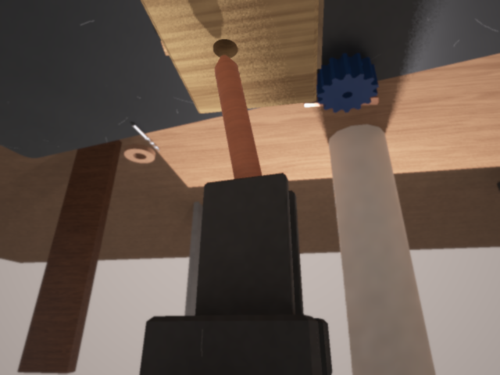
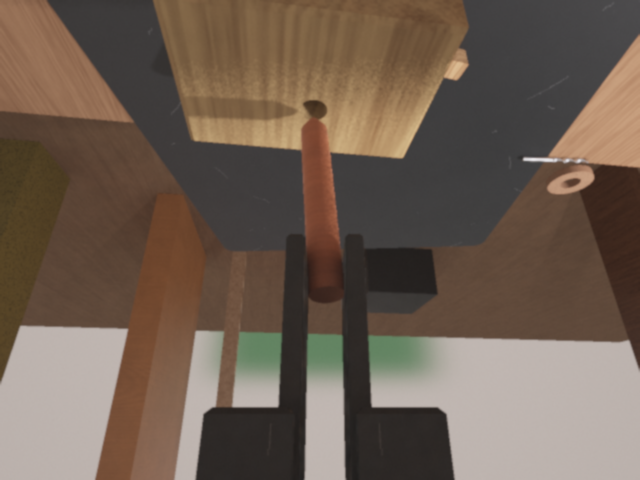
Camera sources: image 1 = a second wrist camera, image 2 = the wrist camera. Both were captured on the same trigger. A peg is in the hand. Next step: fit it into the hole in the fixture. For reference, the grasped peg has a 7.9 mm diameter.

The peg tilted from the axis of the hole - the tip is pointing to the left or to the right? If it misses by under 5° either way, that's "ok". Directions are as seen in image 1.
left
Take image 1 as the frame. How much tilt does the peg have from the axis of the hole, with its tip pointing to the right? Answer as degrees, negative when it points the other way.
-10.8
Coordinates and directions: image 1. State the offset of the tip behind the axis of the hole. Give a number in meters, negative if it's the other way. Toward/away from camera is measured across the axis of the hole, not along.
0.0001
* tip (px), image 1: (224, 58)
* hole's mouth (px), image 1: (225, 49)
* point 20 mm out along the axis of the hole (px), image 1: (223, 95)
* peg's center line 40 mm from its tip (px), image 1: (245, 161)
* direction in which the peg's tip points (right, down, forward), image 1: [-0.19, -0.89, 0.41]
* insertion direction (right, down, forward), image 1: [0.00, -0.90, 0.43]
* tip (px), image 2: (313, 121)
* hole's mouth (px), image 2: (313, 110)
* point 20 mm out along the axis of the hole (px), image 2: (312, 163)
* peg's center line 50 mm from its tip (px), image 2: (324, 260)
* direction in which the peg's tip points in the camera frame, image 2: [-0.07, -0.81, 0.58]
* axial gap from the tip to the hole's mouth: 0.0042 m
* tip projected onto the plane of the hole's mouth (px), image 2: (313, 111)
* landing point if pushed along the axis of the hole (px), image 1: (224, 49)
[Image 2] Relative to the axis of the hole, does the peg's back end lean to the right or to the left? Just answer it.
right
